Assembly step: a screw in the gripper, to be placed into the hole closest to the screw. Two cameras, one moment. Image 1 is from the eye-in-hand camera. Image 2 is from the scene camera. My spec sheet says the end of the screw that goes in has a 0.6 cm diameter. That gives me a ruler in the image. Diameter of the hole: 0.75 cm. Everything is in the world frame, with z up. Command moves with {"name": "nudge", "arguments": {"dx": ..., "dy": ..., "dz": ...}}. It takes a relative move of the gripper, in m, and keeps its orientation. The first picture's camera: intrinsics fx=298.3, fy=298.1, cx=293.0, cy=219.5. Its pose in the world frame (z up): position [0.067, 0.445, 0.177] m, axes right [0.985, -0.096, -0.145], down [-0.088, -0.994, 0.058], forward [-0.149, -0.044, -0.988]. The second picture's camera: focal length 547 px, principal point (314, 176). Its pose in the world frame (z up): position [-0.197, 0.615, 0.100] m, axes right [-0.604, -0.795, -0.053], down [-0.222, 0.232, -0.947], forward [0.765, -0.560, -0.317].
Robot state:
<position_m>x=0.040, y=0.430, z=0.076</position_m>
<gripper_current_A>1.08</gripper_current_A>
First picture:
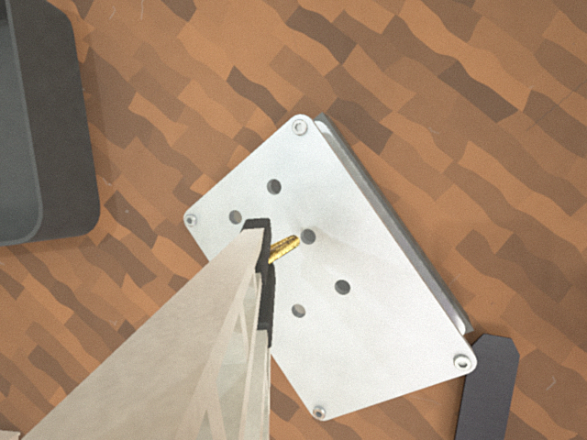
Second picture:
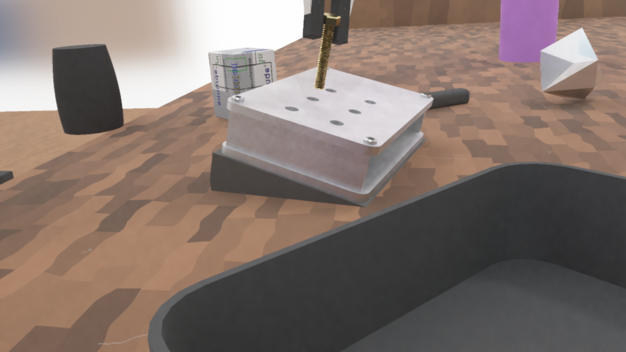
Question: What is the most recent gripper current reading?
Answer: 1.08 A
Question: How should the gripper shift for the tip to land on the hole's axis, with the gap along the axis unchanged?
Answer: {"name": "nudge", "arguments": {"dx": 0.004, "dy": 0.000, "dz": 0.001}}
